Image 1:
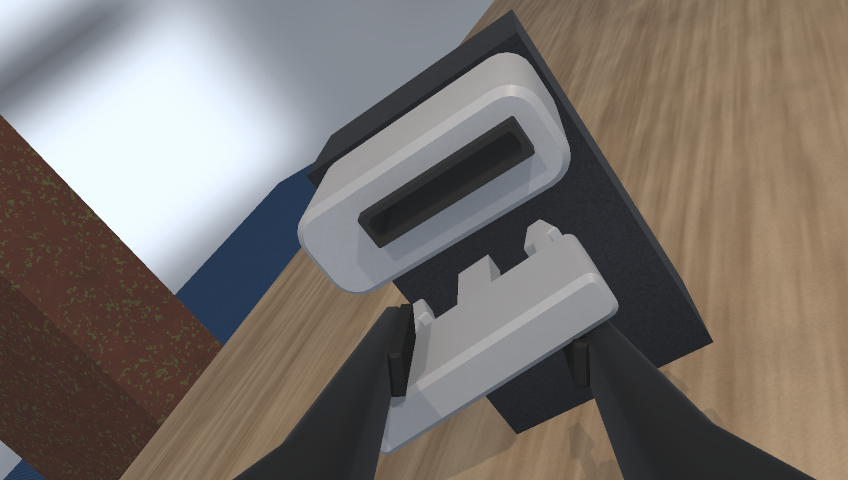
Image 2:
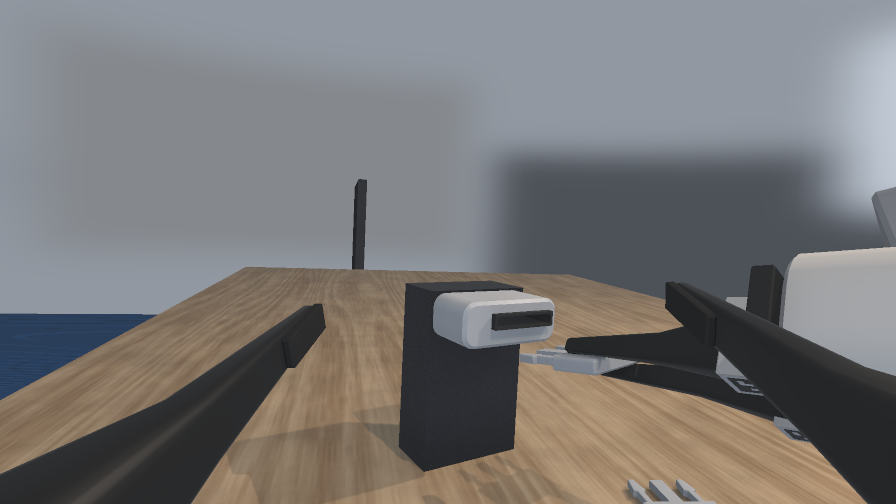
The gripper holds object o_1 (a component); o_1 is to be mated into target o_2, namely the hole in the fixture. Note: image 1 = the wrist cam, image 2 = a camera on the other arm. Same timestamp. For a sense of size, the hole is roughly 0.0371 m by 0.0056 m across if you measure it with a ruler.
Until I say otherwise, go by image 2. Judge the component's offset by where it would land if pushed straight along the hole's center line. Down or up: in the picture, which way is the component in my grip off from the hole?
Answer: down
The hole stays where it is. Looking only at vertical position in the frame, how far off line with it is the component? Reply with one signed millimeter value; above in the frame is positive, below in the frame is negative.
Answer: -14 mm
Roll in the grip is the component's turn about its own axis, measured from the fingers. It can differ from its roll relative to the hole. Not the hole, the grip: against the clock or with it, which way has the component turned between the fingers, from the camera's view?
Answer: against
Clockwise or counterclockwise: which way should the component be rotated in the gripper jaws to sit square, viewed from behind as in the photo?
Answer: Clockwise
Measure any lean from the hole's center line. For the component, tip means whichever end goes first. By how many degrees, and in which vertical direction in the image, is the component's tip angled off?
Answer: 12° down
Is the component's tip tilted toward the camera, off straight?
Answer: Yes.
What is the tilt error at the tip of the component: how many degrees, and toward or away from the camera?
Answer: 4° toward the camera
